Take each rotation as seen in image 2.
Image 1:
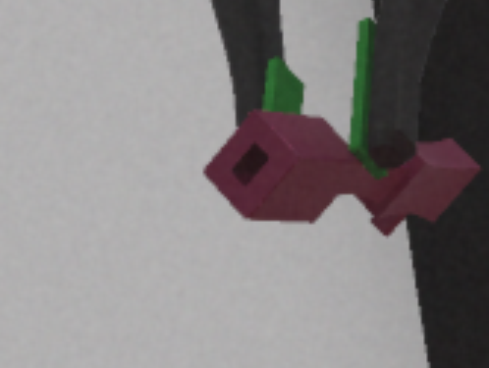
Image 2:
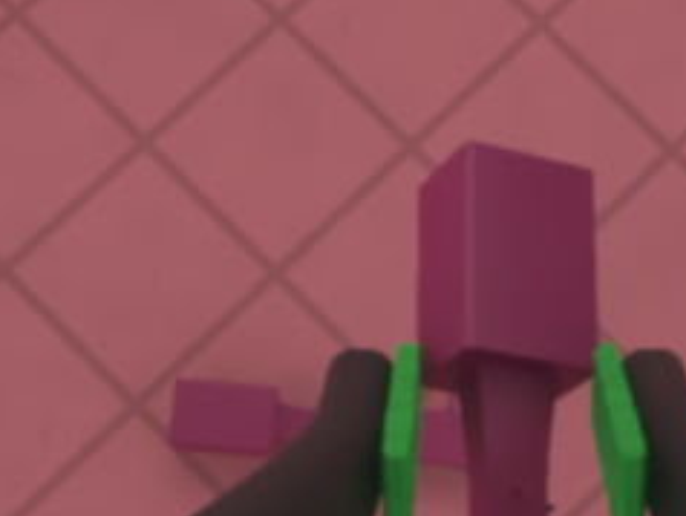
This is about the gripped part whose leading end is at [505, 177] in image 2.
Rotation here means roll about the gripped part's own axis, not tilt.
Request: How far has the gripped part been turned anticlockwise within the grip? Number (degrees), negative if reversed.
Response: -27
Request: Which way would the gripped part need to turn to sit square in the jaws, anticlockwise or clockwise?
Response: anticlockwise
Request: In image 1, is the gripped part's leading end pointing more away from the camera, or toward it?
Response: toward
